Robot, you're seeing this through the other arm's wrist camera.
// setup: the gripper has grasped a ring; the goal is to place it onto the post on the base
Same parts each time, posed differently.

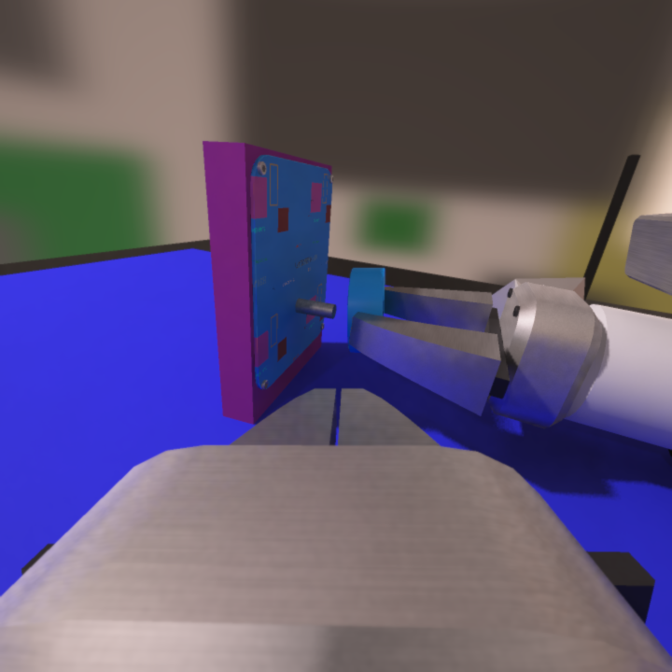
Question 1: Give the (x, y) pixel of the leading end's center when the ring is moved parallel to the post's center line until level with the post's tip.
(334, 307)
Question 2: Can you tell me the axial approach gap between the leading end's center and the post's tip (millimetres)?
11

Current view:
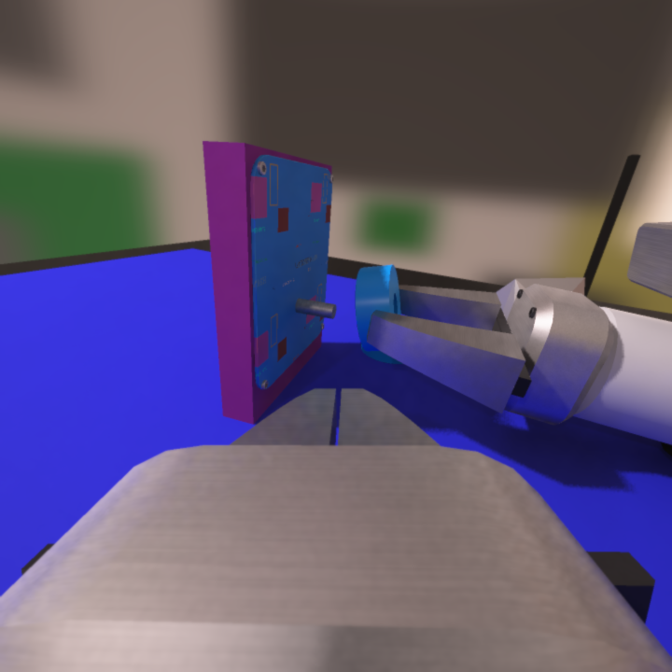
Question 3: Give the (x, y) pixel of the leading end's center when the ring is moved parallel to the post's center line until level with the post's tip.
(336, 305)
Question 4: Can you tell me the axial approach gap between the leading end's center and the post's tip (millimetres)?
17

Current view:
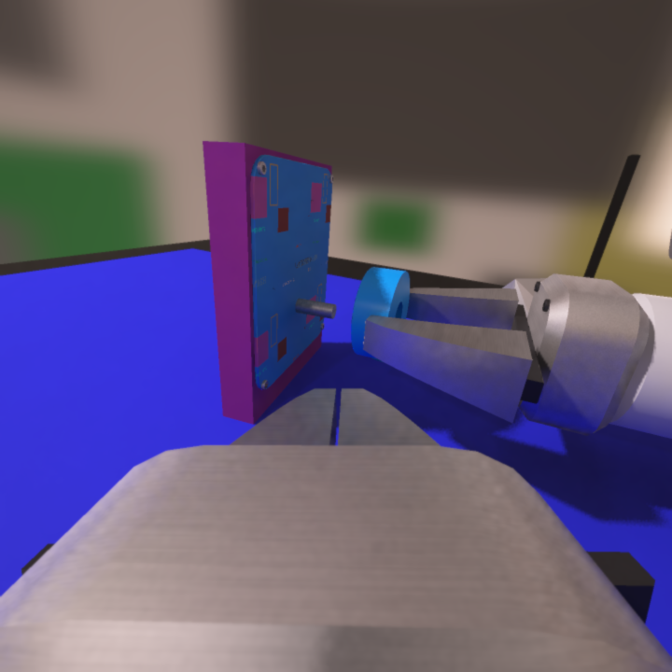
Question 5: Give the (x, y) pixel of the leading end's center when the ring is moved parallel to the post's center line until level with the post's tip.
(331, 305)
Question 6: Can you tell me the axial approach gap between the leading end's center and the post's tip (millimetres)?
20

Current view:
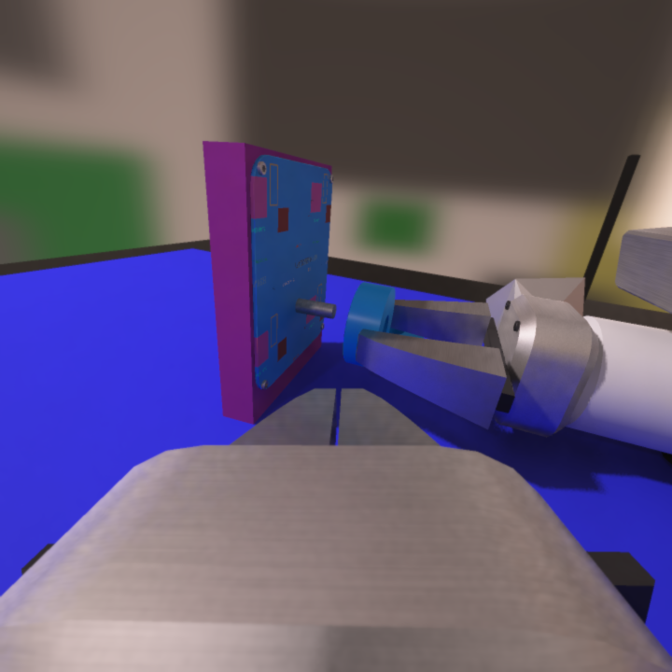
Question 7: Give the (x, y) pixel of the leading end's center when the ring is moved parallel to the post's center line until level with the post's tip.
(335, 318)
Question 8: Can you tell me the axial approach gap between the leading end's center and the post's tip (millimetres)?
13
